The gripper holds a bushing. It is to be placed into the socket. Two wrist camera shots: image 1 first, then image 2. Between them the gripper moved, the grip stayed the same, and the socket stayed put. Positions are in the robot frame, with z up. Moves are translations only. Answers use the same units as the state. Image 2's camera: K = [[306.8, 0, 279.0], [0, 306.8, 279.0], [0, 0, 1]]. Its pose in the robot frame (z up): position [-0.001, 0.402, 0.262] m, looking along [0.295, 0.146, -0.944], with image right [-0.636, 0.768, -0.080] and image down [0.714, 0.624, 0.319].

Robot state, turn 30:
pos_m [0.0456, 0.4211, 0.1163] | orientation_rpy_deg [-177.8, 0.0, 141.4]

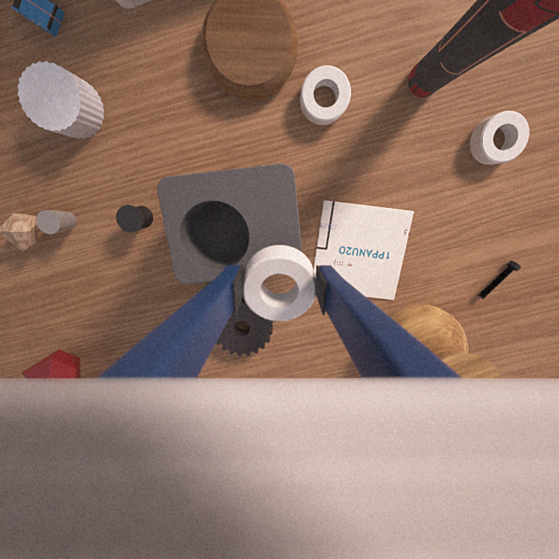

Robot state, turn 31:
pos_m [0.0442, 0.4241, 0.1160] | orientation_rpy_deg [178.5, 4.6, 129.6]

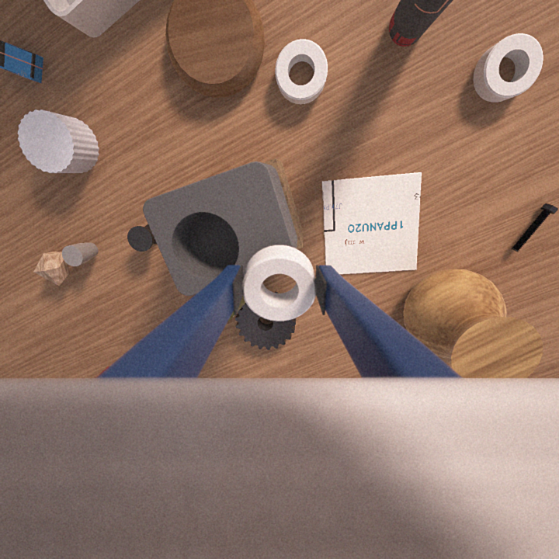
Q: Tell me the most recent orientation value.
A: [178.5, 4.6, 129.6]
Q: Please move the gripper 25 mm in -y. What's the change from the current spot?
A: [0.0000, -0.0250, 0.0000]
